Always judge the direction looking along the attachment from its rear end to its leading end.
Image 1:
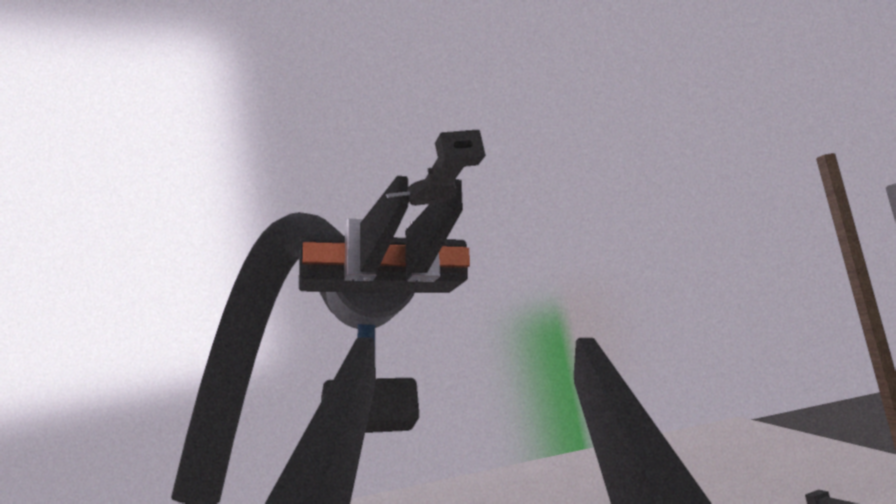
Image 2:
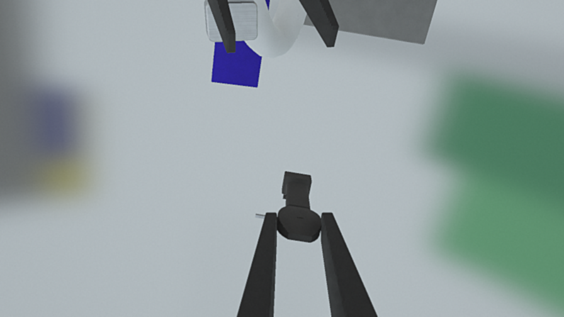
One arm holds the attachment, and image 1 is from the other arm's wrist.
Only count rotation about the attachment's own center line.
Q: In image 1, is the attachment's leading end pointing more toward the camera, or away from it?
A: Toward
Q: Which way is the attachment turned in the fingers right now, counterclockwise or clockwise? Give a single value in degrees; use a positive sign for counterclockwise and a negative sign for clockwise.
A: -10
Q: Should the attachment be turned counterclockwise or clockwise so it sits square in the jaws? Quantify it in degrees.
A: 10° counterclockwise
